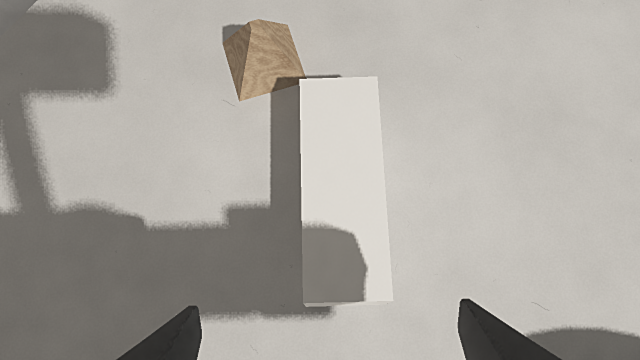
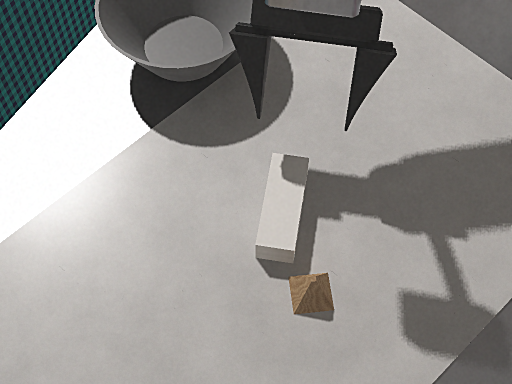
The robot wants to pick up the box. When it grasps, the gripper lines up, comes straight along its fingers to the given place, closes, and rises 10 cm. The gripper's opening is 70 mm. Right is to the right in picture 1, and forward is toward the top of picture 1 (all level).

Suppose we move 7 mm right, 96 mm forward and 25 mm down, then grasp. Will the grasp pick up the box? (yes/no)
no
